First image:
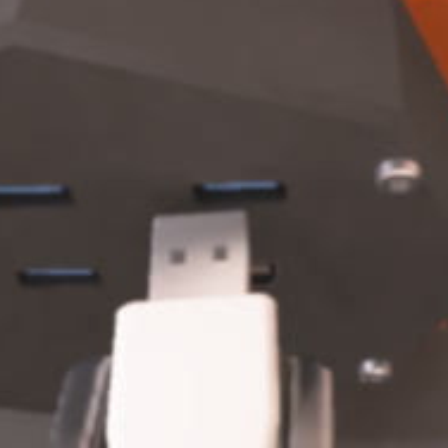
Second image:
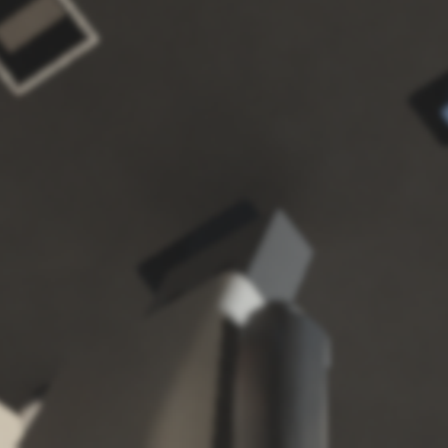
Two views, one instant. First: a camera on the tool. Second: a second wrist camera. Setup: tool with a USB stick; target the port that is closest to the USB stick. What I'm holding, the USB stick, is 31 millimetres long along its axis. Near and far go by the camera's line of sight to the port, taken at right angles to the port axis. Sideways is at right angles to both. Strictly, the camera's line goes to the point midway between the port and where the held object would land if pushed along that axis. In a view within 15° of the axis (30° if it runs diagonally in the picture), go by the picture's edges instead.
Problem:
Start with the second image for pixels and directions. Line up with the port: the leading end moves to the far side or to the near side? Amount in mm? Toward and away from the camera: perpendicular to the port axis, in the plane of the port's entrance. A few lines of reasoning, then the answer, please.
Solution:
The second image: leading end at (240, 260), port at (207, 257)
The first image: leading end at (202, 221), port at (239, 193)
Let g be the gap along the axis, d the offset away from the second image's camera, and s the offset to the right in the second image
s ≈ 2.4 mm
In the second image it looks -0.9 mm out along the axis: 0.63 g + 0.77 d - 0.01 s = -0.9
In the first image it looks 3.5 mm out along the axis: 0.87 g - 0.27 d - 0.4 s = 3.5
Solving: g = 3.8 mm, d = -4.3 mm
So: far side, 4.3 mm
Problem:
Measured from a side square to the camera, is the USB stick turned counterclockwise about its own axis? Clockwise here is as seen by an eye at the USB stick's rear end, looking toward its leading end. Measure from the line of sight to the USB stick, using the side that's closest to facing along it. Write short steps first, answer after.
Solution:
Across its leading end, its midline runs from (222, 238) to (257, 283)
Square to the camera, that would run from (214, 246) to (265, 275)
So it's rolled about 28° clockwise
So: no
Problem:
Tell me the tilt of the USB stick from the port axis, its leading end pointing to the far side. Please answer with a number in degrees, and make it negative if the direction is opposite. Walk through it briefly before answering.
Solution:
If it were straight, the USB stick would be seen about 39° from end-on
It's seen about 41° from end-on
Its rear end leans 41 - 39 = 2° to the far side, so its leading end points to the near side
So: -2
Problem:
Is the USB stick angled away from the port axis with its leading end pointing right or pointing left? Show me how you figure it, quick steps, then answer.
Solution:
Leading end at (240, 260)
10 mm back along its center line: (196, 350)
If it were straight, that would be at (202, 348)
The difference has a component of 4.8 px left
At about 13.98 px/mm, that's 4.8 / 13.98 = 0.3 mm
Its rear end leans asin(0.3 / 10) = 2° that way, so its leading end points right
So: right
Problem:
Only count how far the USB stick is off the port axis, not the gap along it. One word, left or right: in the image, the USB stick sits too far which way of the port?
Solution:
right
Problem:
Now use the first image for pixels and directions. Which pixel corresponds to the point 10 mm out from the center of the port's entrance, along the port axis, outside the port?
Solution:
(236, 267)
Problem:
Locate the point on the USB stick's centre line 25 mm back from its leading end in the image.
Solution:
(196, 436)
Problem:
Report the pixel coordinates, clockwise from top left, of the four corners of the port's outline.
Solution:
(191, 184), (286, 182), (287, 202), (194, 204)
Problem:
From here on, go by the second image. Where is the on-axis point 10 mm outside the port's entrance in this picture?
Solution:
(169, 341)
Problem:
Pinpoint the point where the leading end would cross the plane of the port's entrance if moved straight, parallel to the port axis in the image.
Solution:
(252, 230)
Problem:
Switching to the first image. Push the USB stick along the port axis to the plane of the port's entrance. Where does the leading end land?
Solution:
(204, 194)
